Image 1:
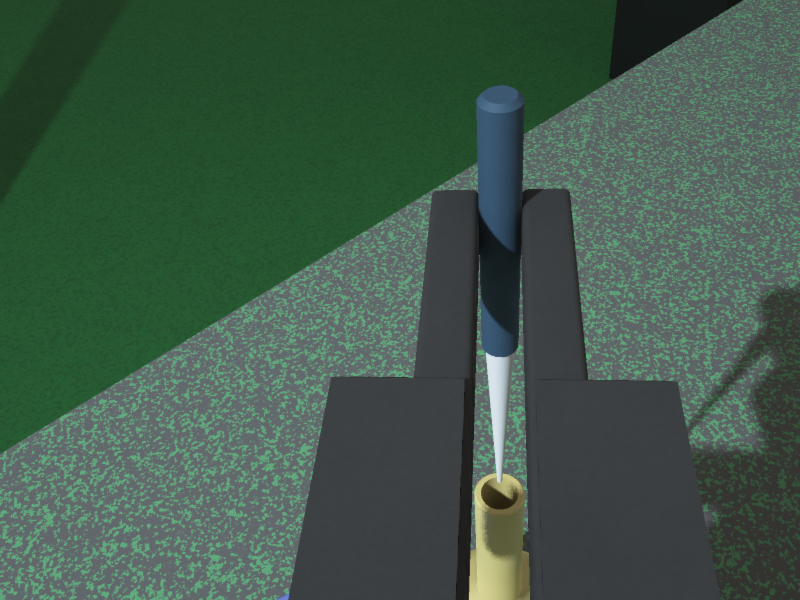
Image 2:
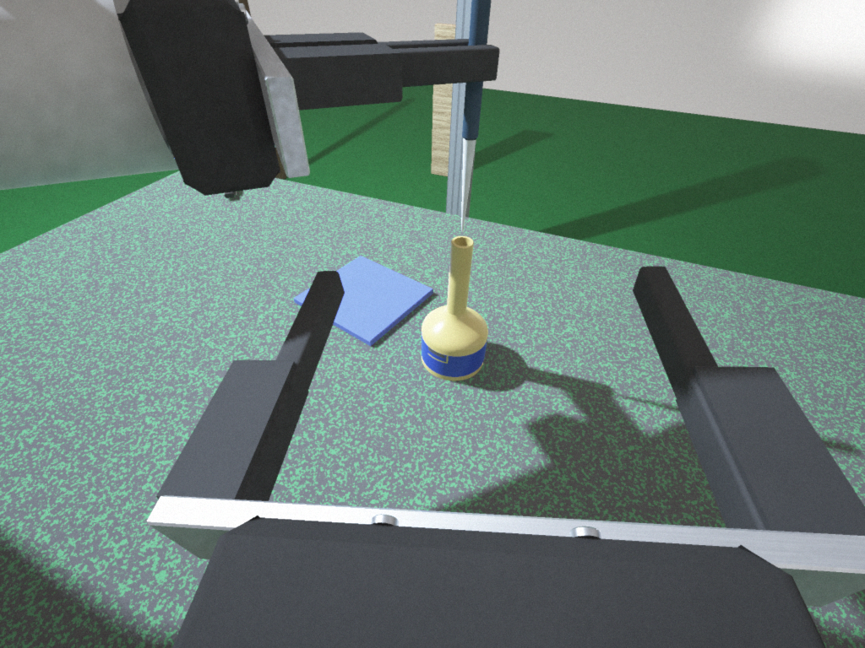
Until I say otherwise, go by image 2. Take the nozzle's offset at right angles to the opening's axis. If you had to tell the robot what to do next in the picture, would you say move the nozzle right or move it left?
I'd say move it right.
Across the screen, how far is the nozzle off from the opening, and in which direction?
0.7 mm to the left
